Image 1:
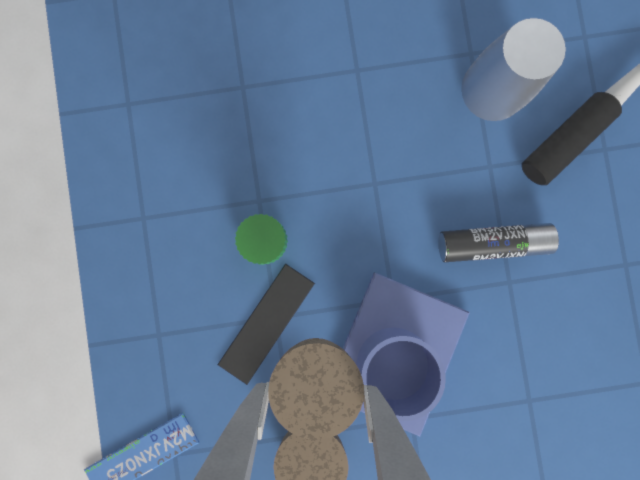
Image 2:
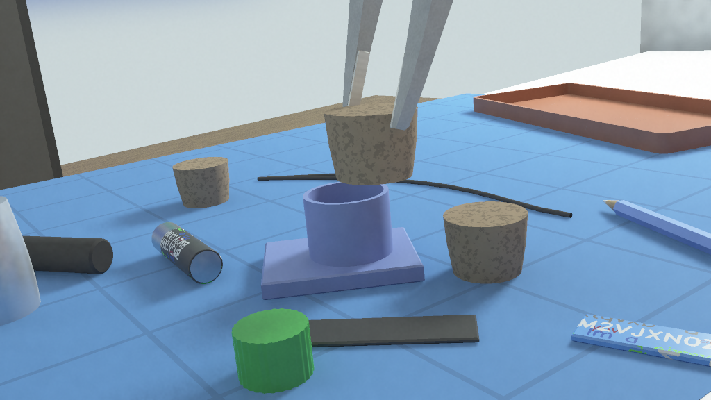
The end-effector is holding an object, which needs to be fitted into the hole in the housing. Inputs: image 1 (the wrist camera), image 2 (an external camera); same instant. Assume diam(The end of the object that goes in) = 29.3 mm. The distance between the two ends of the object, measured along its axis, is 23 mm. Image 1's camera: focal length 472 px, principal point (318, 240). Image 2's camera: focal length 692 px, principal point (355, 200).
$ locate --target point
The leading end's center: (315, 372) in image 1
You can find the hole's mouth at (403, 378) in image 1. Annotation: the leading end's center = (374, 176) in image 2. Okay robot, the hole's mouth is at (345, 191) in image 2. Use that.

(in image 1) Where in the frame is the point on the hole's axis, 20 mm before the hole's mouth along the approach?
(413, 392)
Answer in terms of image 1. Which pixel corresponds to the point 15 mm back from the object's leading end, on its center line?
(316, 384)
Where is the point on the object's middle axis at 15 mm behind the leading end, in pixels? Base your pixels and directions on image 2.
(372, 132)
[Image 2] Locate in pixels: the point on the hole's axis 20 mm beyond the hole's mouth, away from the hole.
(340, 141)
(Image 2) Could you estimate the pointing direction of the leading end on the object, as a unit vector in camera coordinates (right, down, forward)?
[0.06, 0.97, 0.25]
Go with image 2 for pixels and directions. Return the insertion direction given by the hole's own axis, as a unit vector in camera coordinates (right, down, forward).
[0.09, 0.96, 0.28]
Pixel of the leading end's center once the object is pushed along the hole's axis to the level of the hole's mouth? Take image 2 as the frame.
(377, 214)
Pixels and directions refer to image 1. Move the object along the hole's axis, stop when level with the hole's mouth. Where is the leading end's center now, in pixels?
(316, 364)
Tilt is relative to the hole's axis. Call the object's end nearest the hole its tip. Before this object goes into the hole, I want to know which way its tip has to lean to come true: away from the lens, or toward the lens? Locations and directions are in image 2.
Away from the lens
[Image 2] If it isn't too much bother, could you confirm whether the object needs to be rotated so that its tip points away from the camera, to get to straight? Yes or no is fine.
Yes
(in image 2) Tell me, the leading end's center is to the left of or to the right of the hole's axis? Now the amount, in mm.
11 mm right
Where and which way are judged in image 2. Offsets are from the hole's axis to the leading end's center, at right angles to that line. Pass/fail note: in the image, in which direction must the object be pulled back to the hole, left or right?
Left
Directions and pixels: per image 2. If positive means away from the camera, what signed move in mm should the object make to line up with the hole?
+34 mm
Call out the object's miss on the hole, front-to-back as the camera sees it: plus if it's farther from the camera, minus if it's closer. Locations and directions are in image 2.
-34 mm
